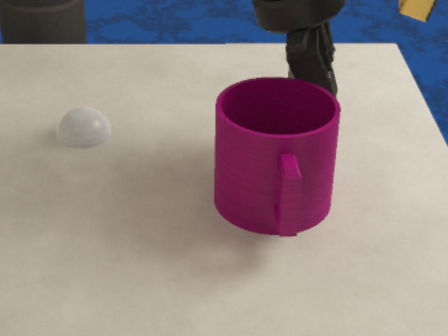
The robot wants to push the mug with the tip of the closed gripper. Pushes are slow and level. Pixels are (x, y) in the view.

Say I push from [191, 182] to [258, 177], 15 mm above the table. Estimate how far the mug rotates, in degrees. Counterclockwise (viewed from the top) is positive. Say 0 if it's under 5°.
-19
